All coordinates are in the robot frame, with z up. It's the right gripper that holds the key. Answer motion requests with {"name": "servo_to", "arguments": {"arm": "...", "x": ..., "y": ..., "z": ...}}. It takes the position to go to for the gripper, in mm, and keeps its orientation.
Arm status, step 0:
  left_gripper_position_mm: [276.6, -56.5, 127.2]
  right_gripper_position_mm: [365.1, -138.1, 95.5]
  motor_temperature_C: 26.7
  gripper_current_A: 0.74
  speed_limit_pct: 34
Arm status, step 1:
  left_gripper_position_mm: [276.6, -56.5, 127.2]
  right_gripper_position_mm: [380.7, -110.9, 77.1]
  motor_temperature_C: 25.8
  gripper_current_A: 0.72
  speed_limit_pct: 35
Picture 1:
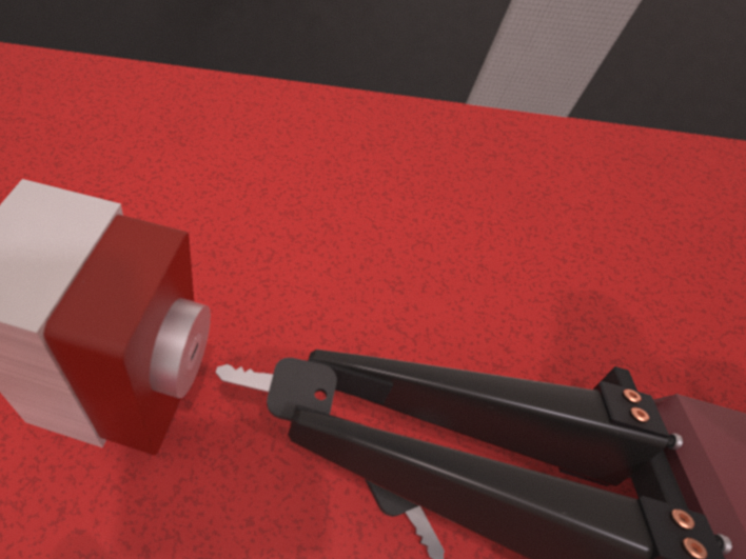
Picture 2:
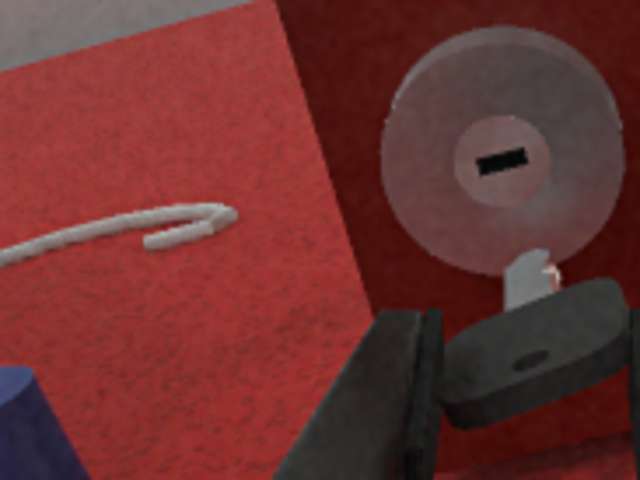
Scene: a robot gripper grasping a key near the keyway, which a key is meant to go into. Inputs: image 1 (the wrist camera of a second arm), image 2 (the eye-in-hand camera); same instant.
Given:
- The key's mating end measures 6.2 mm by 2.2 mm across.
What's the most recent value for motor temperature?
25.8 C
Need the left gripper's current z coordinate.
127.2 mm
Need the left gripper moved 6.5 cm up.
{"name": "servo_to", "arguments": {"arm": "left", "x": 276.6, "y": -56.5, "z": 192.2}}
